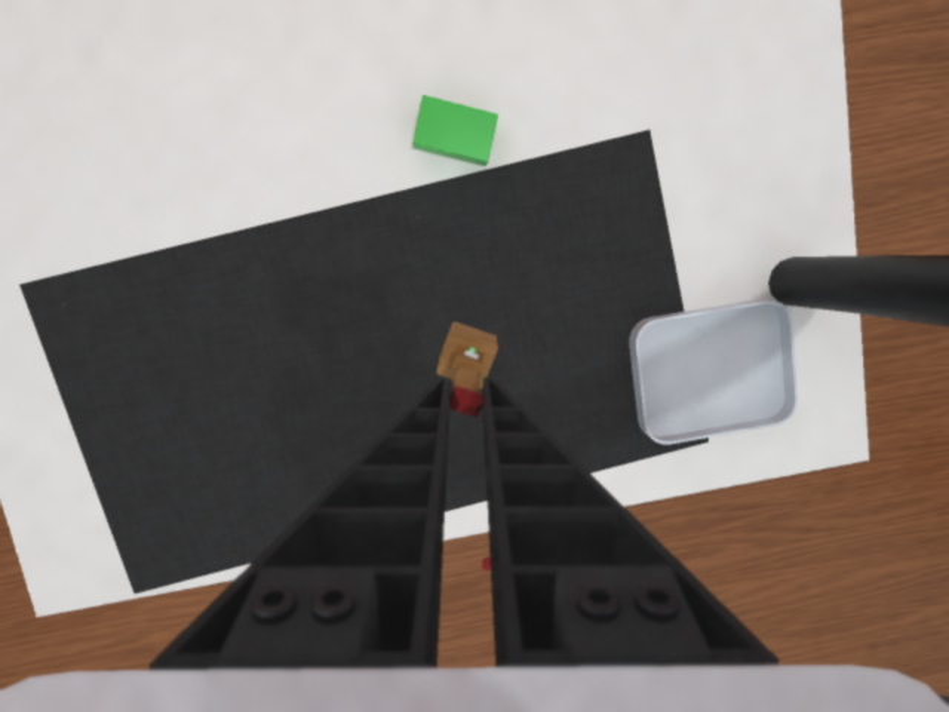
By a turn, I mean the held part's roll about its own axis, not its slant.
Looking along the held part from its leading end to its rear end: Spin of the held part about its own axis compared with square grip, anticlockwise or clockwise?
anticlockwise
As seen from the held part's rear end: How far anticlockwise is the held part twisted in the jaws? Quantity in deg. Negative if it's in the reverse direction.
-20
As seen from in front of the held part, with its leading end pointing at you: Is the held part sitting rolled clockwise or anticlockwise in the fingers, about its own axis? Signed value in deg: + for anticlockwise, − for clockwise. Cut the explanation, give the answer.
20
